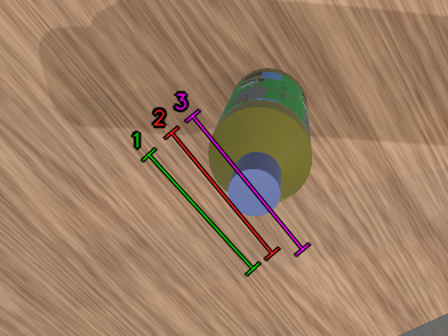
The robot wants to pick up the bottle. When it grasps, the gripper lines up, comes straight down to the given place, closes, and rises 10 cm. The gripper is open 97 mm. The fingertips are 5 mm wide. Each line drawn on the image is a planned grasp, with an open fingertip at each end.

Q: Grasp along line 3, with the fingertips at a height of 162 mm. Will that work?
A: Yes
